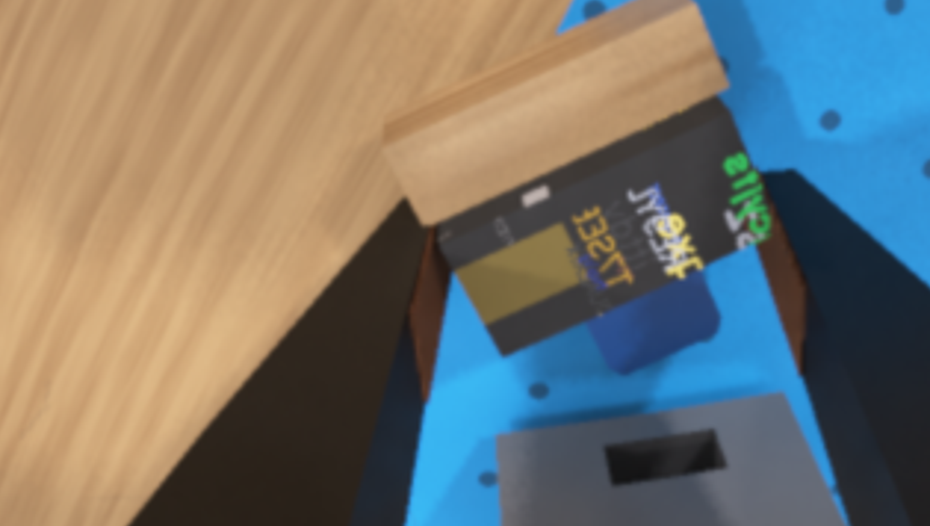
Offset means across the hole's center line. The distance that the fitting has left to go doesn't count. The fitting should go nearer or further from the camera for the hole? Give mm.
Nearer, 2 mm.
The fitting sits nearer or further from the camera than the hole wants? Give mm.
Further, 2 mm.
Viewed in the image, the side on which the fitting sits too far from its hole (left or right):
Right
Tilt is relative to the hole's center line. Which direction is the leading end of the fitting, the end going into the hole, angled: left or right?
right
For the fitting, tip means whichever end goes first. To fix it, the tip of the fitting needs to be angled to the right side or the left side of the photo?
It needs to be angled to the left side.
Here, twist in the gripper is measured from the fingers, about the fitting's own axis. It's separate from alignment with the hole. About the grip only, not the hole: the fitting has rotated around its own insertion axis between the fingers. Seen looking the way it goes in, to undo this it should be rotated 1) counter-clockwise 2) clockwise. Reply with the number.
2
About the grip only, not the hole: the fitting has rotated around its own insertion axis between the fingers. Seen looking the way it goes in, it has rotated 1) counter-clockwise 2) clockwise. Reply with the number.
1
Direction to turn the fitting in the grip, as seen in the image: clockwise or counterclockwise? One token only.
clockwise
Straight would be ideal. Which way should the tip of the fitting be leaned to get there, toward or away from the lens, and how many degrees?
Toward the lens, 2°
